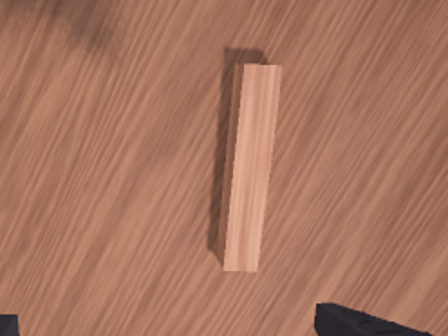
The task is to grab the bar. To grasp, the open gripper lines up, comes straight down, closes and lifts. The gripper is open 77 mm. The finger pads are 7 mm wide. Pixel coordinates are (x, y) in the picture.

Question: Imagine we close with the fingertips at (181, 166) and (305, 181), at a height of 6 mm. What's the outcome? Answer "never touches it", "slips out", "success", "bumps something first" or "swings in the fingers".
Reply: success
